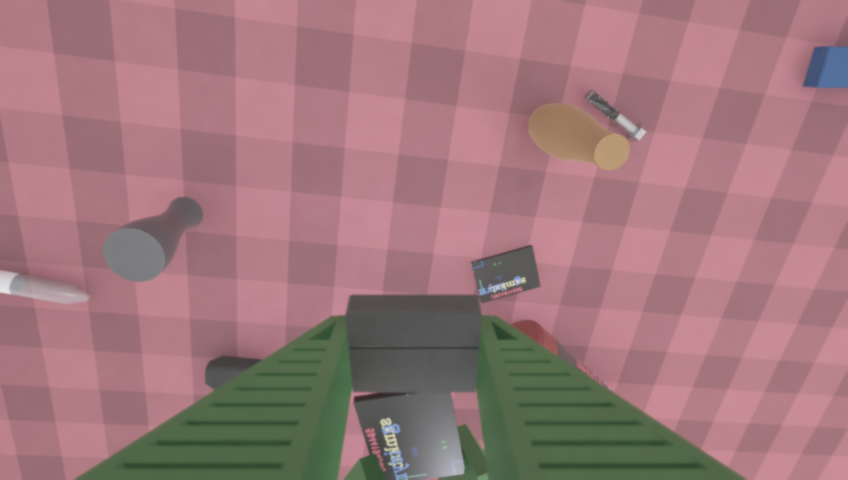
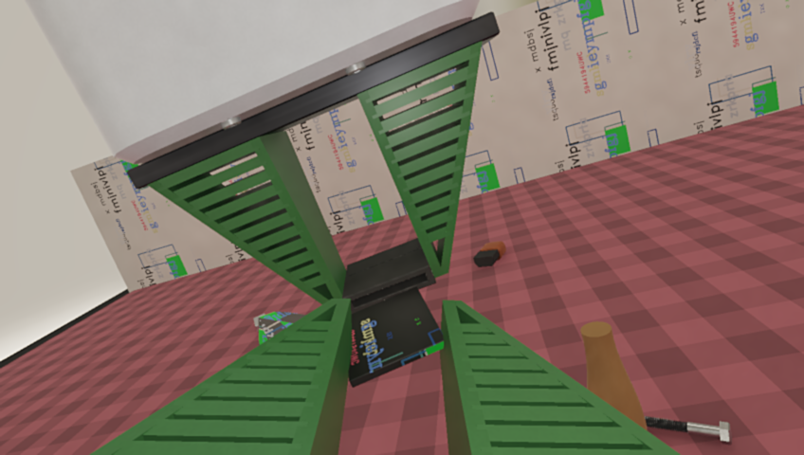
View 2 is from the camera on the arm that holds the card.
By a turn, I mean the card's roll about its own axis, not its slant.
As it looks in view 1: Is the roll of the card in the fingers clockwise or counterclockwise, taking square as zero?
clockwise
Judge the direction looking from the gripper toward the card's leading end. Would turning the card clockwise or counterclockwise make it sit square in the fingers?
clockwise
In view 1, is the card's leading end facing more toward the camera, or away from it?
toward
